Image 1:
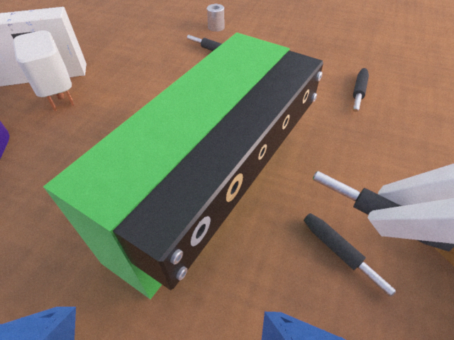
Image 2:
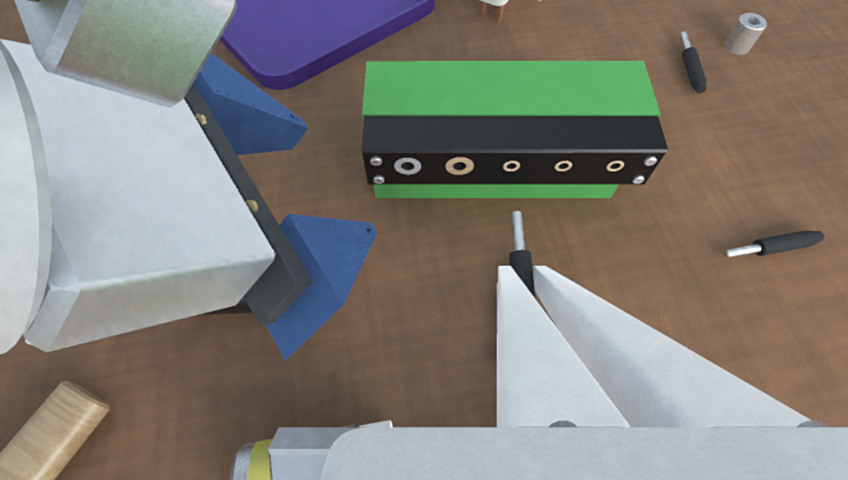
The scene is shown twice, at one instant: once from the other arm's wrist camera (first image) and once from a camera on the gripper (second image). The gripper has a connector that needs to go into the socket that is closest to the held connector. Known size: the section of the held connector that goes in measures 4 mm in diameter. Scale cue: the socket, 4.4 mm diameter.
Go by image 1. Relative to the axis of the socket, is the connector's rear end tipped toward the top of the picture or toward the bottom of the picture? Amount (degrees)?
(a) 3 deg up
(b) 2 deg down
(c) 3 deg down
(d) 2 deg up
c

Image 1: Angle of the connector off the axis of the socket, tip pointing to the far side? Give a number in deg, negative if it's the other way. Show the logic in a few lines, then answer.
If it were straight, the connector would be seen about 83° from end-on
It's seen about 87° from end-on
Its rear end leans 87 - 83 = 4° to the far side, so its tip points to the near side
So: -4

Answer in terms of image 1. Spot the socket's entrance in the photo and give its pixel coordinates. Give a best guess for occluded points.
[262, 151]

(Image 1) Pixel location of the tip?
[314, 174]

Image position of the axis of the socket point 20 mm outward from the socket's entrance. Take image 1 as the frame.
[307, 171]

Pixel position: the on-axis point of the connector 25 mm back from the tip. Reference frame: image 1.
[377, 206]

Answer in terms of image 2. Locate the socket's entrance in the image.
[511, 166]

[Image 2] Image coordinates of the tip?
[516, 212]

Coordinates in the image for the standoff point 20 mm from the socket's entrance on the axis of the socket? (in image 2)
[515, 206]

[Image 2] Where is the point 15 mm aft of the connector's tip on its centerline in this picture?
[519, 246]

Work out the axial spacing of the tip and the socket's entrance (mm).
22.8 mm

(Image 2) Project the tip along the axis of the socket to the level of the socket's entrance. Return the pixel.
[511, 166]

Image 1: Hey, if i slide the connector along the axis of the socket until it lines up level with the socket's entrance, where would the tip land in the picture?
[262, 152]

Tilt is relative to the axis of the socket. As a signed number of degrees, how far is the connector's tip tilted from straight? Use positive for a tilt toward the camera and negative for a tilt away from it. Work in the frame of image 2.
+5°

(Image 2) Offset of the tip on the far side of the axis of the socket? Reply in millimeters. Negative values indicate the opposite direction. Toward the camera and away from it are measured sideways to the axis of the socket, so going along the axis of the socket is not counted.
0.1
